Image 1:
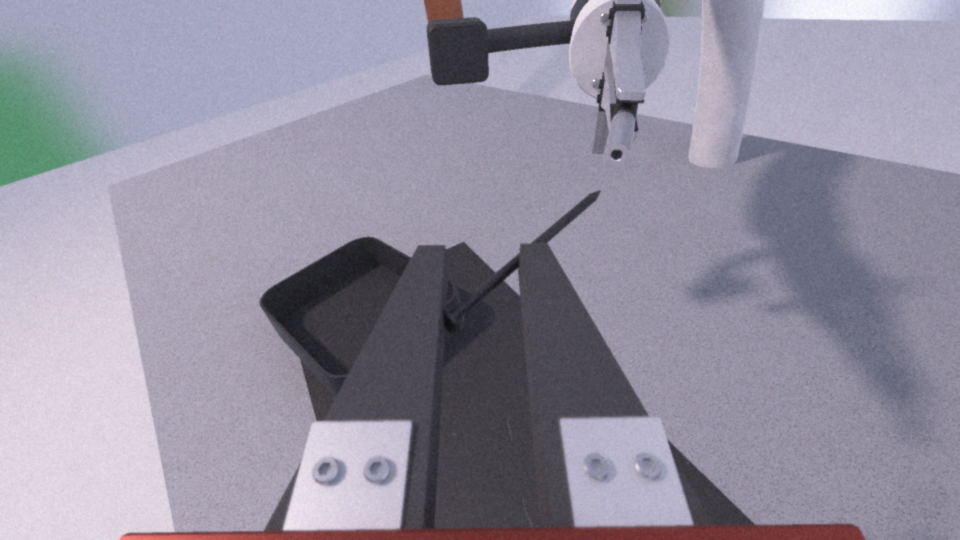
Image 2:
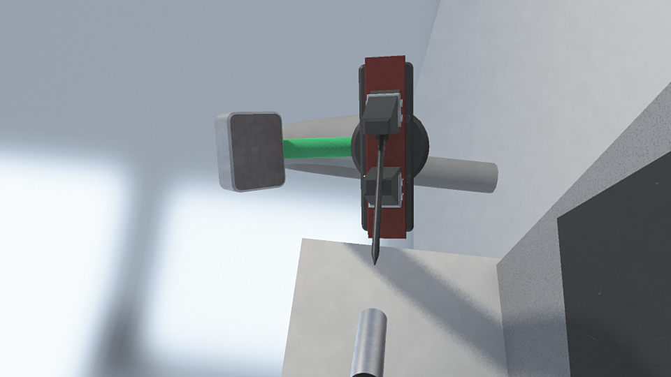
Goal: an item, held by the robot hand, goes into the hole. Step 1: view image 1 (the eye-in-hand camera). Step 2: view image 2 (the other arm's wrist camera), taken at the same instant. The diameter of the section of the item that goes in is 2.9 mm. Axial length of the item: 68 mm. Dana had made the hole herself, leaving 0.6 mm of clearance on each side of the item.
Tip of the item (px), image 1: x=600, y=190
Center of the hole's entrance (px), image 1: x=616, y=155
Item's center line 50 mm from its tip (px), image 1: x=495, y=280
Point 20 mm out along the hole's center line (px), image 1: x=609, y=187
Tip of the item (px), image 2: x=374, y=265
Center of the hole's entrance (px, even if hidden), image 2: x=373, y=318
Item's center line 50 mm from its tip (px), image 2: x=380, y=163
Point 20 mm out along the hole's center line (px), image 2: x=377, y=278
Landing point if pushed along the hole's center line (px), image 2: x=368, y=312
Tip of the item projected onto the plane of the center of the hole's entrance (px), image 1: x=609, y=150
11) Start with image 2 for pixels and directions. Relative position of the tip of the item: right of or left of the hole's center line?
Left
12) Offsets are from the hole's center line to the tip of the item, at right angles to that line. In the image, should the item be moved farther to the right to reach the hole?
Yes
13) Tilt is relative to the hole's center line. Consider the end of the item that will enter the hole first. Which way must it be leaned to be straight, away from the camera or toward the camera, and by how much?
Toward the camera, 23.6°
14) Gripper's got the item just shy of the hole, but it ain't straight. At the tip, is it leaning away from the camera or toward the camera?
Away
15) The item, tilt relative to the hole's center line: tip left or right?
Right
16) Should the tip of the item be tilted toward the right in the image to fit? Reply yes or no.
no
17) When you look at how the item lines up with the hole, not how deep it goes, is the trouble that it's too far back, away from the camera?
No
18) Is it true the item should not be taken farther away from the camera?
No
